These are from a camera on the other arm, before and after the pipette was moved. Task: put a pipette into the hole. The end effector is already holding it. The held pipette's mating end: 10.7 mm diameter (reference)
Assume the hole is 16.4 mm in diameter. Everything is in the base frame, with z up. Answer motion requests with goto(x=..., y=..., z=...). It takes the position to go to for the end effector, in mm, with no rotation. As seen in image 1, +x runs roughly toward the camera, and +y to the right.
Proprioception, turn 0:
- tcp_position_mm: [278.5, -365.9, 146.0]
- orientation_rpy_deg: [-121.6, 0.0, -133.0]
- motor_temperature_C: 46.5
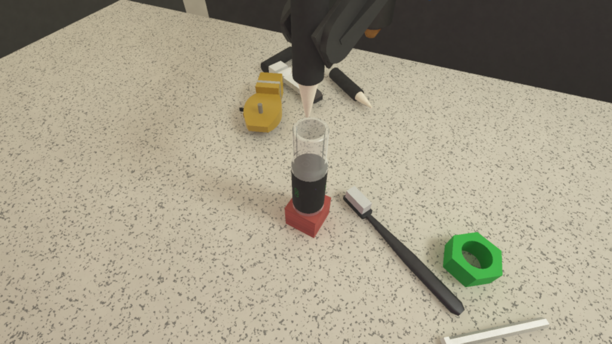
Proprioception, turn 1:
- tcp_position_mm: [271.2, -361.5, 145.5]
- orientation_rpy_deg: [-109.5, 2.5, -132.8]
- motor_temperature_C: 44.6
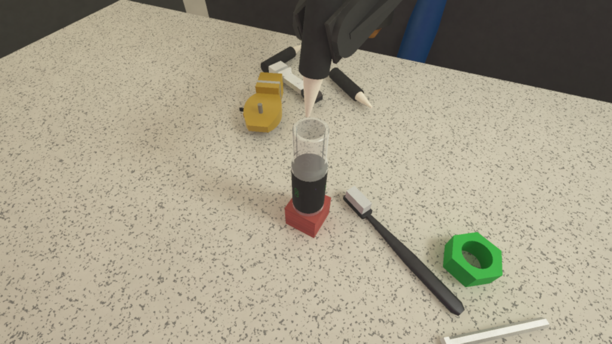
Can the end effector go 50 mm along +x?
goto(x=321.2, y=-361.5, z=145.5)
